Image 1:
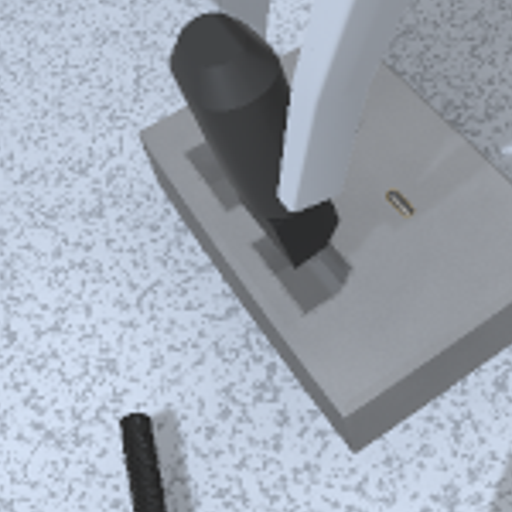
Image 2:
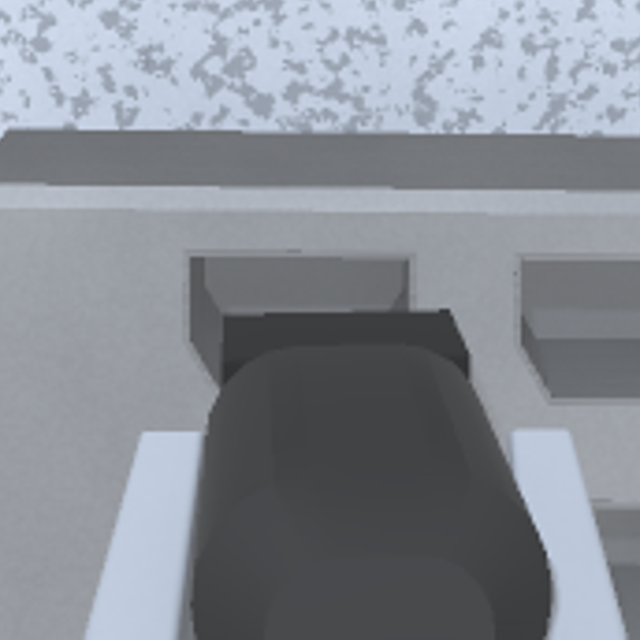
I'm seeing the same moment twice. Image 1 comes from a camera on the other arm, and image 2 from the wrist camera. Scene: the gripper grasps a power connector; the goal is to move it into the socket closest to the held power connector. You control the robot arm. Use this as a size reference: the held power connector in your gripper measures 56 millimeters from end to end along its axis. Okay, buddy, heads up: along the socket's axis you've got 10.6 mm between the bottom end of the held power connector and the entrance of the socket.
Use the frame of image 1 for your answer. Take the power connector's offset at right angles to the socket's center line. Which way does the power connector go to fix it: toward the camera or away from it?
Toward the camera, 4.6 mm.
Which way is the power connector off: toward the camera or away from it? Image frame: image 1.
Away from the camera, 4.6 mm.
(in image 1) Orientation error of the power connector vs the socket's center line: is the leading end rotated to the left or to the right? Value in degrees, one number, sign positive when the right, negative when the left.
+8
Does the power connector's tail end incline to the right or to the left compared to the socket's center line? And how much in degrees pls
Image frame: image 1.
Left, 8°
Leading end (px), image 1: (294, 218)
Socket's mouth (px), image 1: (304, 261)
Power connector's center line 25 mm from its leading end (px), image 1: (261, 148)
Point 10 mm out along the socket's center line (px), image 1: (298, 236)
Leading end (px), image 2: (337, 384)
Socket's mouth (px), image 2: (299, 326)
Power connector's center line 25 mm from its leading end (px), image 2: (352, 472)
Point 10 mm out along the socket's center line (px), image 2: (295, 364)
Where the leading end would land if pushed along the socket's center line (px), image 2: (338, 342)
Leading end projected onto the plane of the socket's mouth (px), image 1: (301, 245)
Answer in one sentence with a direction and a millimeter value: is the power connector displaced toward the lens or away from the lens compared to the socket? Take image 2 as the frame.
It is displaced 1.5 mm away from the lens.
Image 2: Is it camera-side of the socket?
No.
